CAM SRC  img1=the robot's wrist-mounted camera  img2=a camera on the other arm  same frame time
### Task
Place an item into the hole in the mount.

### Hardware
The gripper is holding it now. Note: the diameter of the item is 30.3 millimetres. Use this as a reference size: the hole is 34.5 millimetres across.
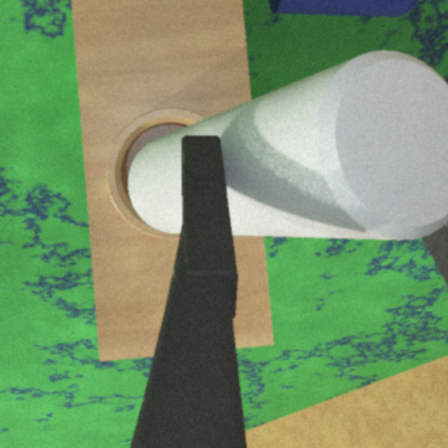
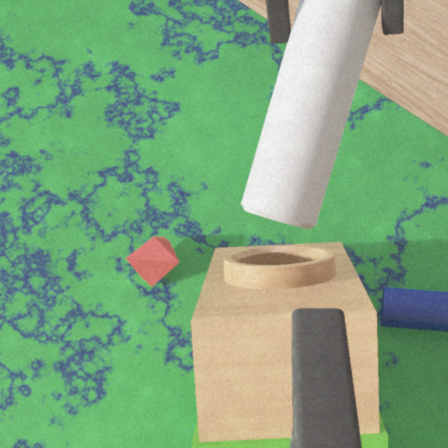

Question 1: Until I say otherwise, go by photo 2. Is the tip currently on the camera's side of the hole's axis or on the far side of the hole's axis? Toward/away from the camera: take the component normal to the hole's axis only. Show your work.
Tip at (277, 219), hole at (279, 255)
Gap along the axis ≈ 14.6 mm
Pushed straight in, it lands at (278, 256)
Its miss has a component of 1.3 px towards the camera
Scale that way ≈ 0.48 px/mm
Offset = 1.3 / 0.48 = 2.7 mm
Final answer: camera's side

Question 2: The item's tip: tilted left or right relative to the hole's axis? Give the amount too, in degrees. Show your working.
Tip at (277, 219)
50 mm back along its center line: (313, 95)
If it were straight, that would be at (270, 88)
The difference has a component of 42.7 px right
At about 2.62 px/mm, that's 42.7 / 2.62 = 16.3 mm
Its back end leans asin(16.3 / 50) = 19° that way, so its tip points left
Final answer: 19° left

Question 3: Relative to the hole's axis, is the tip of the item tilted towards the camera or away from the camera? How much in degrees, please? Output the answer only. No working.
6° towards

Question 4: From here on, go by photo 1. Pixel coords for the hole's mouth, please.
(171, 172)

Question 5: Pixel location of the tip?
(172, 184)

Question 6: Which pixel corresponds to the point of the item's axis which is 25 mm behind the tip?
(203, 178)

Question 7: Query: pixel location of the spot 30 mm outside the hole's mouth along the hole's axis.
(173, 178)

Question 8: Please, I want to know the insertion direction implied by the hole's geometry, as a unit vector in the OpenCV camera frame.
[-0.03, 0.05, 1.00]

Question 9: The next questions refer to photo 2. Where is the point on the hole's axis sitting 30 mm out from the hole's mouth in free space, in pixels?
(275, 179)

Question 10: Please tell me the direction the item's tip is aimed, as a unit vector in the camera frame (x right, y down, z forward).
[-0.28, 0.96, 0.09]

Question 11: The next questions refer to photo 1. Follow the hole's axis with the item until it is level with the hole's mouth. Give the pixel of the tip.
(171, 180)

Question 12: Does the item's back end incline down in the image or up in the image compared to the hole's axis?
up

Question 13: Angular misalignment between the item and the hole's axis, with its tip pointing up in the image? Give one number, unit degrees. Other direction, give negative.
-8

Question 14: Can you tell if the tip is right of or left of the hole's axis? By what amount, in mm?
0.1 mm right

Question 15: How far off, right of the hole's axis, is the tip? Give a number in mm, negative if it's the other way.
+0.1
